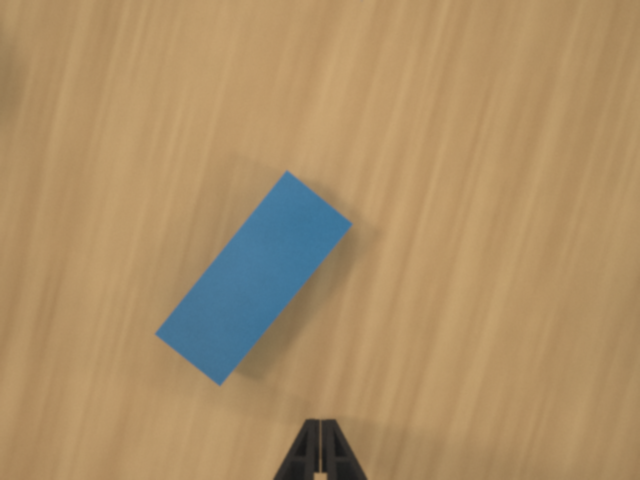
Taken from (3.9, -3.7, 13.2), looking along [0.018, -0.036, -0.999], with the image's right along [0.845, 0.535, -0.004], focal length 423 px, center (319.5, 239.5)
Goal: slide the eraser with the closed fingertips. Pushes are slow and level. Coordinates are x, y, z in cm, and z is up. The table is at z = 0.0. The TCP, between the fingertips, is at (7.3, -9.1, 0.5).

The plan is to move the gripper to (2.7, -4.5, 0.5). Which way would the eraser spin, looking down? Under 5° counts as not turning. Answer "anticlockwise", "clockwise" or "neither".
anticlockwise

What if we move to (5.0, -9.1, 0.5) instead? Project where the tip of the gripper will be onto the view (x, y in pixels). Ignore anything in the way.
(255, 389)
